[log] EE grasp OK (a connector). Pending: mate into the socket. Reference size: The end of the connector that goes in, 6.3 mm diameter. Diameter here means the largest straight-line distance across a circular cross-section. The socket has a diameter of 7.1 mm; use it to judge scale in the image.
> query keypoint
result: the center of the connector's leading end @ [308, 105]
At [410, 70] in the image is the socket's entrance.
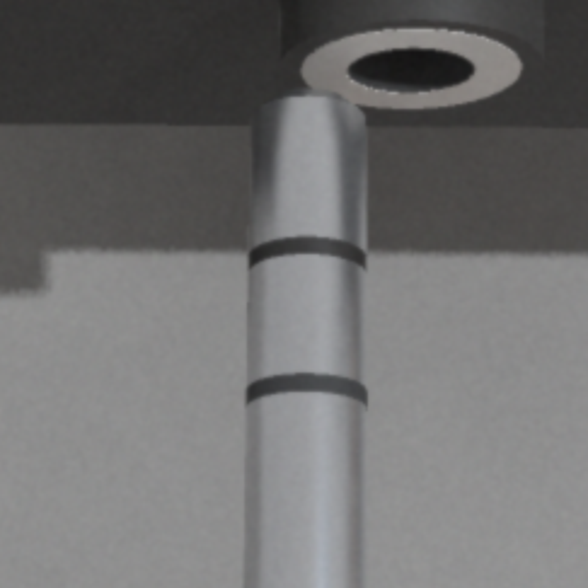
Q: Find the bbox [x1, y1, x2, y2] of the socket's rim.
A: [347, 46, 475, 92]

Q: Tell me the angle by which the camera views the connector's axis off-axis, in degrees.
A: 65°

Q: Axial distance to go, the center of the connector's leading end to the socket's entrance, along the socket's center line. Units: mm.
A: 2.3 mm

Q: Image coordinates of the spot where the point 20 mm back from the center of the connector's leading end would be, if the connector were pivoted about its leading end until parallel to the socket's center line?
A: [305, 463]

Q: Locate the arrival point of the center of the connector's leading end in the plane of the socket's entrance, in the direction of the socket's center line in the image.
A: [308, 65]

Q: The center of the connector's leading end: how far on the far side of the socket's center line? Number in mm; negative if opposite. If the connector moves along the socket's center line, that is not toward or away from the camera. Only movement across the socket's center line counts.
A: -0.9

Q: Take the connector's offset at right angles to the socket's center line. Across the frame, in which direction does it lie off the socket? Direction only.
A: left

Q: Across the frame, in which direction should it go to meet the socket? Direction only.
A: right

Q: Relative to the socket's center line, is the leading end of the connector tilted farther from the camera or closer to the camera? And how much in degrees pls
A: Farther, 5°

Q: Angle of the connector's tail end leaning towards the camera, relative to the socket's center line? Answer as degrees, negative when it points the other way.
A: 5
